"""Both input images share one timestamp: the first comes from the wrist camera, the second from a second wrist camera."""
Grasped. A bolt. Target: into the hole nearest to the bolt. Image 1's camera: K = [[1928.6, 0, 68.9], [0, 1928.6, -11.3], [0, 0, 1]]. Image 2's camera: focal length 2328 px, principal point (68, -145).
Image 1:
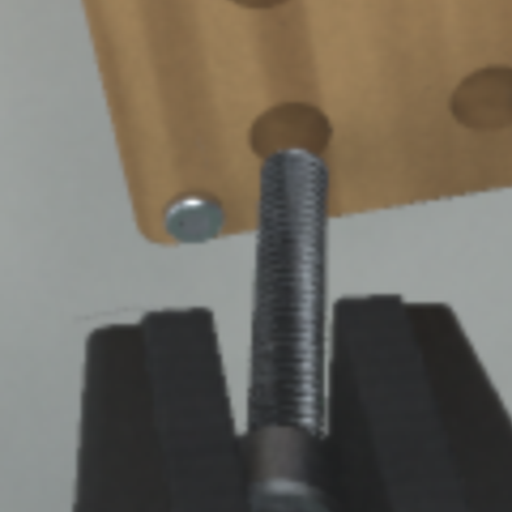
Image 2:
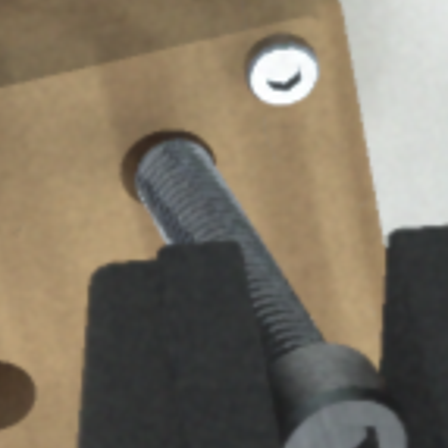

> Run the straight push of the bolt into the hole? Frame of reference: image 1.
No. Tilt the bolt's rear end 10° right and 4° to the near side, pivoting on its tip. Move the bolt 1.7 mm to the near side. Then slide it straight in.
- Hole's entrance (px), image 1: (290, 134)
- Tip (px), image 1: (294, 169)
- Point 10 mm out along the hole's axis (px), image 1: (306, 211)
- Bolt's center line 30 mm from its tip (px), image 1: (283, 460)
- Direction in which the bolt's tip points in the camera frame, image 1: [0.11, -0.67, 0.74]
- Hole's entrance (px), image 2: (168, 169)
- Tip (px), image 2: (172, 172)
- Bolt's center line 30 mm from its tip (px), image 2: (311, 404)
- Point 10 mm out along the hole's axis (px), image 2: (187, 252)
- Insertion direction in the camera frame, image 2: [-0.10, -0.48, 0.87]
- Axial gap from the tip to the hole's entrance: 2.7 mm
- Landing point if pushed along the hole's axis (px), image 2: (166, 150)
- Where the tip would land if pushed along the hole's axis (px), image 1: (290, 149)
